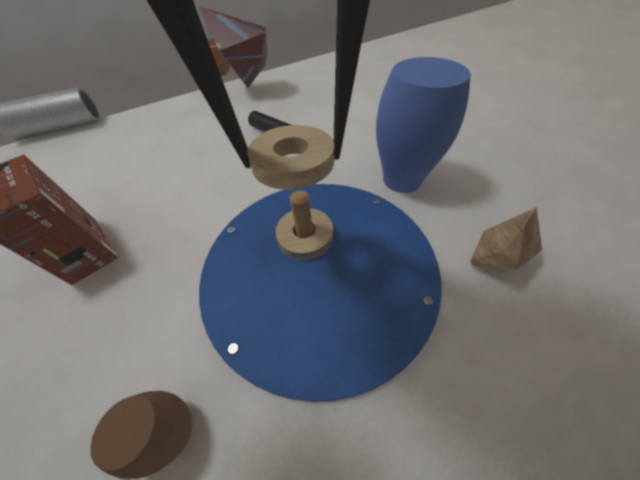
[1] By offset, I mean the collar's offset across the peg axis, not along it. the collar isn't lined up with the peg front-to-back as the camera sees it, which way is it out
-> forward, toward the camera
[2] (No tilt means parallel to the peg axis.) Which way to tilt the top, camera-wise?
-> Toward the camera.
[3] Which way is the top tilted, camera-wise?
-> Away from the camera.
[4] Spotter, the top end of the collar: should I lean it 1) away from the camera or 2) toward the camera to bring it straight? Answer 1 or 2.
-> 2
